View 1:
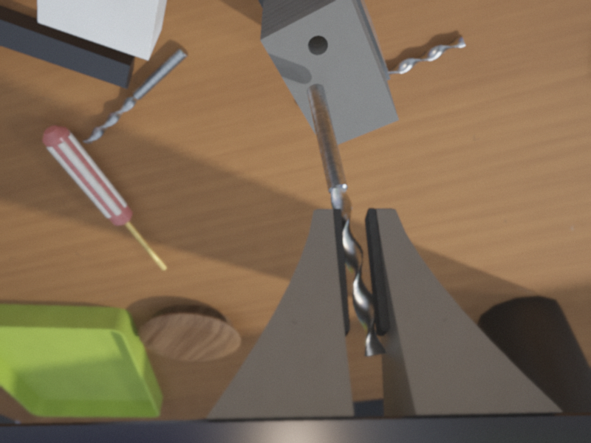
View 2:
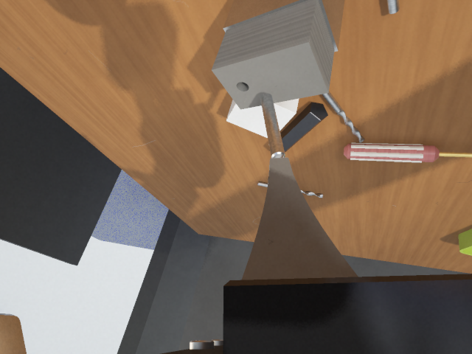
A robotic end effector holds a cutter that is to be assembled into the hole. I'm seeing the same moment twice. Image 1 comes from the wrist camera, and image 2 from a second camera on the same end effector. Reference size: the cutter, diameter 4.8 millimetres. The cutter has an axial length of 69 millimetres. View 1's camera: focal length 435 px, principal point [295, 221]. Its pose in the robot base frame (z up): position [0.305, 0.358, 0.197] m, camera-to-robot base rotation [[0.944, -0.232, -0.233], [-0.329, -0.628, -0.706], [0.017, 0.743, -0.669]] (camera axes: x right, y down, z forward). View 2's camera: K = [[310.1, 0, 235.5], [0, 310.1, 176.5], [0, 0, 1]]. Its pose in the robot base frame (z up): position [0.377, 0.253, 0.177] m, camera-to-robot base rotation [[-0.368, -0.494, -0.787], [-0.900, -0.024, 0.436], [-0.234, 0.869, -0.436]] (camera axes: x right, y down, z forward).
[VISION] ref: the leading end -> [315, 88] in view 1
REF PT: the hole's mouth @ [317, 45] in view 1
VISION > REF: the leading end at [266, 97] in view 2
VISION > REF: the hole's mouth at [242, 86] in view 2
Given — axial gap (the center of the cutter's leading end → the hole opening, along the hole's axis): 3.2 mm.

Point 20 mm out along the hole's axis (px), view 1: [322, 87]
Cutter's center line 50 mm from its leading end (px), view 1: [355, 266]
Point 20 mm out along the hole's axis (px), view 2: [230, 126]
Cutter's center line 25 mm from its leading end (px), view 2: [275, 144]
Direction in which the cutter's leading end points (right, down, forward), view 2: [-0.08, -0.81, 0.58]
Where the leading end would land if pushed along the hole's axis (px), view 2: [267, 91]
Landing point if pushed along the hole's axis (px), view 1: [314, 82]
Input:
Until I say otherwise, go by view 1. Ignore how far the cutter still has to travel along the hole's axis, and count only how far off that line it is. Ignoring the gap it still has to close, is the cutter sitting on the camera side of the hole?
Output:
No
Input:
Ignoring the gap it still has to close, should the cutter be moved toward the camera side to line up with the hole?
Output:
Yes
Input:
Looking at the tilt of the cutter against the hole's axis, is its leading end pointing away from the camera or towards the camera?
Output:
Towards
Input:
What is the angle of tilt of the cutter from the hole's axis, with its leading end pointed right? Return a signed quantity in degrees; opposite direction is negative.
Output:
-6
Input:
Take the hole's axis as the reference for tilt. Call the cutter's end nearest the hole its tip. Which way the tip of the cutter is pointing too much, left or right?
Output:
It points too much to the left.
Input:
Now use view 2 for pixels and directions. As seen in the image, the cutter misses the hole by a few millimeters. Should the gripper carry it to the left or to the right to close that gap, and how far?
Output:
To the left, 10.2 mm
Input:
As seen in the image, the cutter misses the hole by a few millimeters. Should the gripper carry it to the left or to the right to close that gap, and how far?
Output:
To the left, 10.2 mm
